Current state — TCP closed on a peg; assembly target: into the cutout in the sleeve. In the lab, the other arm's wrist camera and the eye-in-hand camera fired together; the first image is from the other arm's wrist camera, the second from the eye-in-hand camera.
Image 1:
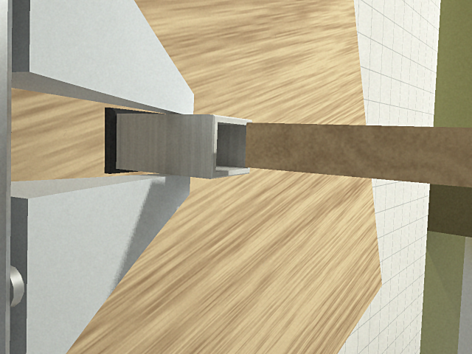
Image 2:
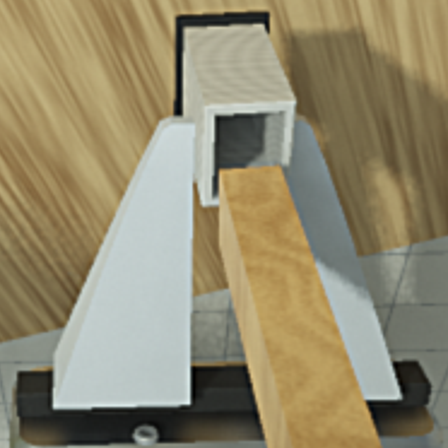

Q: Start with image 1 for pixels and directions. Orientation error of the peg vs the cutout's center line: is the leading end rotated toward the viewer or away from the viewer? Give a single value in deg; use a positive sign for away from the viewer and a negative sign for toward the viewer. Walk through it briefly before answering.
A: If it were straight, the peg would be seen about 65° from end-on
It's seen about 65° from end-on
Its rear end leans 65 - 65 = 0°
Answer: 0

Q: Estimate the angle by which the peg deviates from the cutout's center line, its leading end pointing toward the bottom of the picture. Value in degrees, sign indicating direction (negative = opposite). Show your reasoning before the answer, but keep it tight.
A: Leading end at (260, 144)
30 mm back along its center line: (393, 151)
If it were straight, that would be at (393, 151)
The difference has a component of 0.0 px toward the top of the picture
At about 4.93 px/mm, that's 0.0 / 4.93 = 0.0 mm
Its rear end leans asin(0.0 / 30) = 0° that way
Answer: 0

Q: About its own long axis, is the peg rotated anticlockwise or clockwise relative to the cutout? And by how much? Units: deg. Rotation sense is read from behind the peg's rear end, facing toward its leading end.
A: 2° anticlockwise

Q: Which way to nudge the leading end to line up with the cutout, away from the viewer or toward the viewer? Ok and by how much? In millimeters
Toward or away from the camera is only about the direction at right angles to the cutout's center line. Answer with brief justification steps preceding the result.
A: Image 1: leading end at (260, 144), cutout at (234, 147)
Image 2: leading end at (248, 205), cutout at (247, 156)
Let g be the gap along the axis, d the offset away from image 1's camera, and s the offset downward in image 1
s ≈ -1.1 mm
In image 1 it looks 6.3 mm out along the axis: 0.87 g + 0.49 d = 6.3
In image 2 it looks 8.0 mm out along the axis: 0.54 g - 0.79 d + 0.27 s = 8.0
Solving: g = 9.5 mm, d = -4.0 mm
Answer: 4.0 mm away
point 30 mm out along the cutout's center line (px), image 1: (349, 154)
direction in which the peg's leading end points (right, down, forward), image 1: [-0.87, -0.09, 0.48]
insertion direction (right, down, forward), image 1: [-0.87, -0.09, 0.48]
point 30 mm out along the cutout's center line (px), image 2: (280, 259)
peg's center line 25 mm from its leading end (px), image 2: (276, 298)
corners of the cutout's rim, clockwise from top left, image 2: (214, 114), (286, 111), (279, 195), (211, 199)
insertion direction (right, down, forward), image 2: [-0.03, -0.57, 0.82]
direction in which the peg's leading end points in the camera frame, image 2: [-0.03, -0.57, 0.82]
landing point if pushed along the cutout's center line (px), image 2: (239, 175)
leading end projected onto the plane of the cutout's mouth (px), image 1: (226, 142)

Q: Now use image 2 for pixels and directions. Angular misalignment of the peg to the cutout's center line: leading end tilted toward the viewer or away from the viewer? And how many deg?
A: 0°

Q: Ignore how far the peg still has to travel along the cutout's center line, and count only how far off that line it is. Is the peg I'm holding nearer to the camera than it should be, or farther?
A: It's farther than it should be.

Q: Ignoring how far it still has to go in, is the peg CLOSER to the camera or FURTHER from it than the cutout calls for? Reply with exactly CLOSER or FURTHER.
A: FURTHER
